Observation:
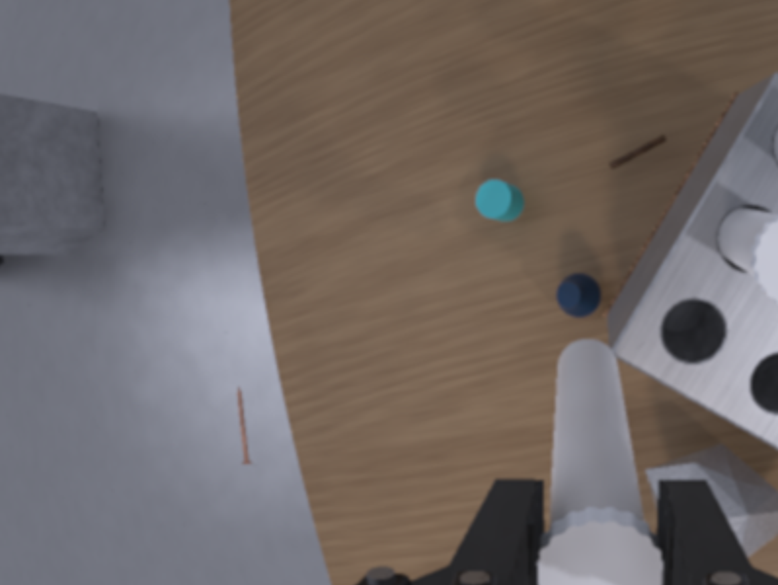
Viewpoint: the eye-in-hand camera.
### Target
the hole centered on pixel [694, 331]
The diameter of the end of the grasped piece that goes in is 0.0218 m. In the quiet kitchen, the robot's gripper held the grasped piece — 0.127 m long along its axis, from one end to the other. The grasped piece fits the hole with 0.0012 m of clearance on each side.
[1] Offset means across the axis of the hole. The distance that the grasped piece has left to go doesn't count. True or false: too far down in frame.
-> True

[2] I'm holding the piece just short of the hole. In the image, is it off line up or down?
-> down

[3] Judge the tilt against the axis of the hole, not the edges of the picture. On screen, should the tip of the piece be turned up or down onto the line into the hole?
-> down

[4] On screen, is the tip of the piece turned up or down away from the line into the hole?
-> up

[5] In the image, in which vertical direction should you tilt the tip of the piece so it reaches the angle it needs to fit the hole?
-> Down

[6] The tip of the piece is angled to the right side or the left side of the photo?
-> It is angled to the left side.

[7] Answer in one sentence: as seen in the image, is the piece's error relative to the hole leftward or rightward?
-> Its error is leftward.
